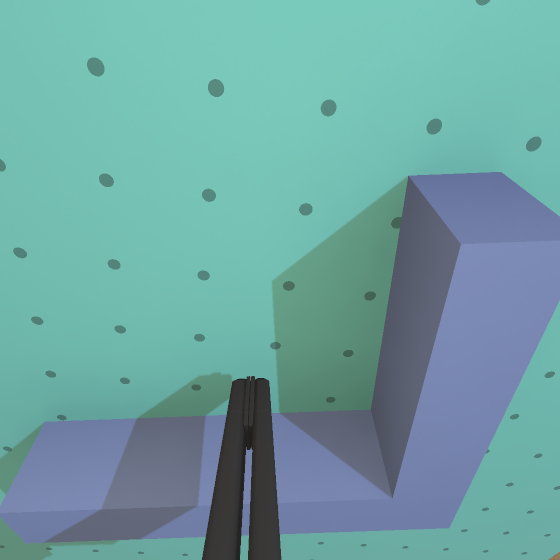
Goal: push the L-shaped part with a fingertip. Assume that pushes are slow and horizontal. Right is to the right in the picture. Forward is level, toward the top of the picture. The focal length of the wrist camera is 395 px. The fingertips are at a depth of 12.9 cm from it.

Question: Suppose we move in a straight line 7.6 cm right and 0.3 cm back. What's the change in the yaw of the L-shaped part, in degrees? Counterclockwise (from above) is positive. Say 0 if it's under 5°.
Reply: -8

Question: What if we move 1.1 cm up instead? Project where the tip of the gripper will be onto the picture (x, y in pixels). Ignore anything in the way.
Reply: (250, 416)

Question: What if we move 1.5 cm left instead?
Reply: (207, 389)

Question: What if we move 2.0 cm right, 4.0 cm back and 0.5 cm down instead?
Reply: (306, 445)
